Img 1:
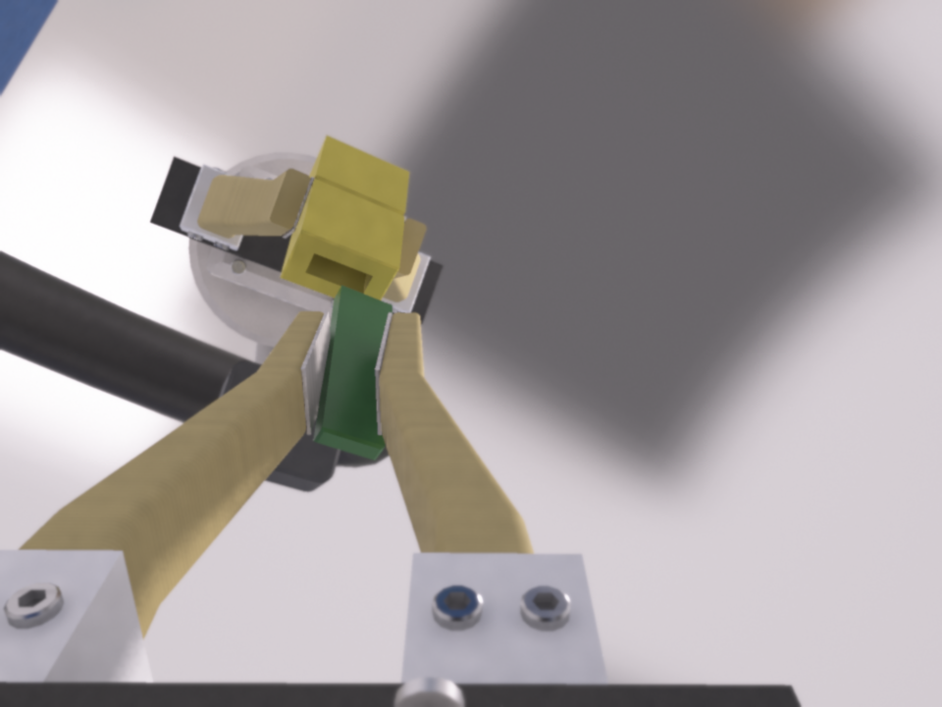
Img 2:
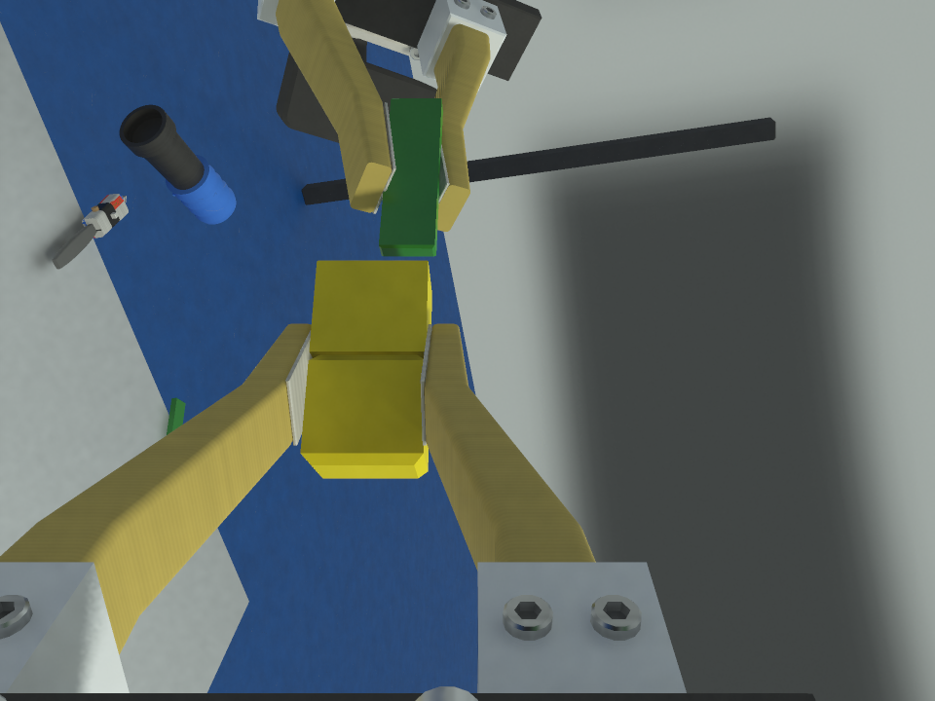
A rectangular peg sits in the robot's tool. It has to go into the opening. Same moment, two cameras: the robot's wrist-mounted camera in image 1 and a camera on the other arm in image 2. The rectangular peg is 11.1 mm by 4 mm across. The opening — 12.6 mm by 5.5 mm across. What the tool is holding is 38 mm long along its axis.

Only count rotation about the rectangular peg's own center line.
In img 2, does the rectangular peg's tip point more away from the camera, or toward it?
toward

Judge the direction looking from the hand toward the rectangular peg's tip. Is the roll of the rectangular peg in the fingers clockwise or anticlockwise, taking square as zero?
clockwise

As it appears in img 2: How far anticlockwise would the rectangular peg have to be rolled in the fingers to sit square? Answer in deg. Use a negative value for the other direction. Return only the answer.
-28

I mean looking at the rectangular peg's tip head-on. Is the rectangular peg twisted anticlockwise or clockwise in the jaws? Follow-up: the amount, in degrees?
anticlockwise, 28°

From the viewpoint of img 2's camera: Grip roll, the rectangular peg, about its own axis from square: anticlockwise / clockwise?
anticlockwise
